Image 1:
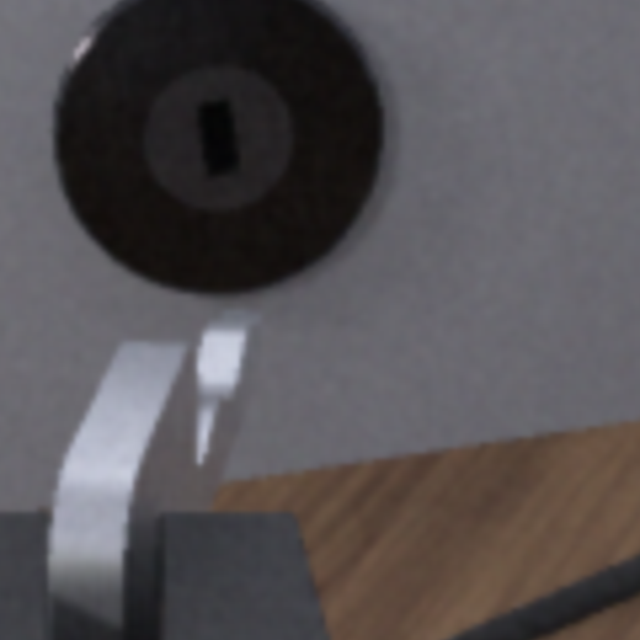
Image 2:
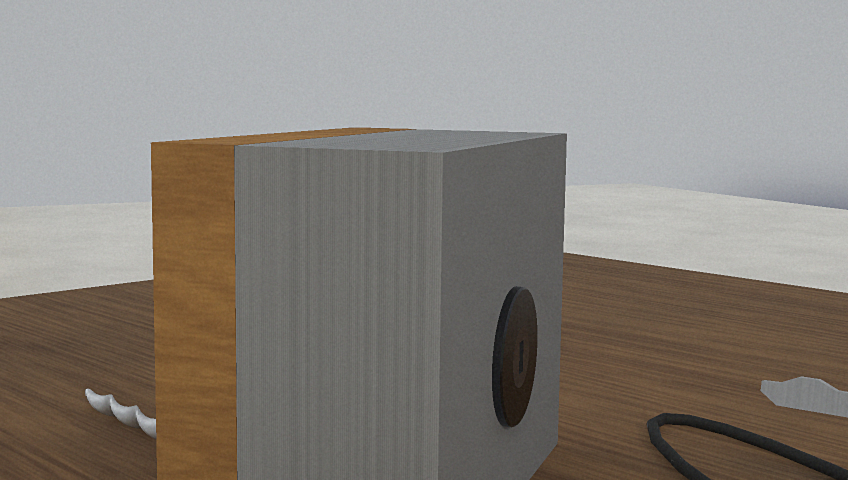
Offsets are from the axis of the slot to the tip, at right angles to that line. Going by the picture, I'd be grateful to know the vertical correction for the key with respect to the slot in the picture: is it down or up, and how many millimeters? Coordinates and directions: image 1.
Up, 1.0 mm

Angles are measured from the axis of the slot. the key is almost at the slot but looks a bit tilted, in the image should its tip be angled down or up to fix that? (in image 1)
its tip should be angled down.

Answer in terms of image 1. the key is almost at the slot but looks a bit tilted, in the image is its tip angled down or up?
its tip is angled up.

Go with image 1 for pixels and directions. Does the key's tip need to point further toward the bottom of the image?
Yes

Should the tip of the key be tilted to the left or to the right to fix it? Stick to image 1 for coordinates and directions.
The tip should be tilted to the left.

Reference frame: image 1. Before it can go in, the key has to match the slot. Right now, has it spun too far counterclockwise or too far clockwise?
clockwise

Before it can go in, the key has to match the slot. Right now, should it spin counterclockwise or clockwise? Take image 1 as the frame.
counterclockwise
